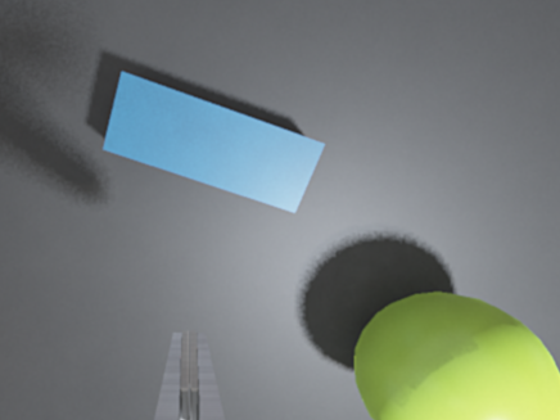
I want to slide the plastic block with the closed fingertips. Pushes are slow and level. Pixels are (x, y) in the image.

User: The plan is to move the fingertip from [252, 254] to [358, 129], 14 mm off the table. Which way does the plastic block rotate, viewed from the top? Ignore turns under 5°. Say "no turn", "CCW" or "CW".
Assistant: CCW
